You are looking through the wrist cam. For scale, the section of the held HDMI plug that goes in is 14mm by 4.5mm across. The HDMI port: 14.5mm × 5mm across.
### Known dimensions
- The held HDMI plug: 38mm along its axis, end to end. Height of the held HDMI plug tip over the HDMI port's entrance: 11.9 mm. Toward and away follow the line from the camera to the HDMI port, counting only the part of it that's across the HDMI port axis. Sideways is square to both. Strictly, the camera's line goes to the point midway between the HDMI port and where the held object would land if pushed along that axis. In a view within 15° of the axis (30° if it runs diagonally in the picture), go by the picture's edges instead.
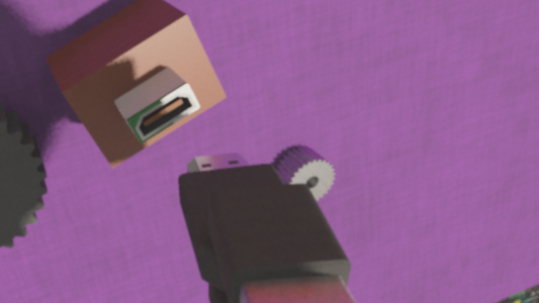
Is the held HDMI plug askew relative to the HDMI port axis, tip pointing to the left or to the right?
right
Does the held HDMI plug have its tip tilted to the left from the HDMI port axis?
no
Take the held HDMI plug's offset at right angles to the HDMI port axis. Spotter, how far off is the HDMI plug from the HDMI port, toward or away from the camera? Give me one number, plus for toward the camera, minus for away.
-12 mm
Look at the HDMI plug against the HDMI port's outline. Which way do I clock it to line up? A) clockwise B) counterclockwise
B
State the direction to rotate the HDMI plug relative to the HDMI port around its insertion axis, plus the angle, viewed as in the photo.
counterclockwise, 21.7°
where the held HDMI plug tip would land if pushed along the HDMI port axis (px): (194, 138)
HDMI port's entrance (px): (164, 114)
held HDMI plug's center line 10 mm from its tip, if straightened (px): (236, 185)
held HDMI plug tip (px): (215, 162)
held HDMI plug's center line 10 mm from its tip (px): (226, 186)
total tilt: 12.9 deg
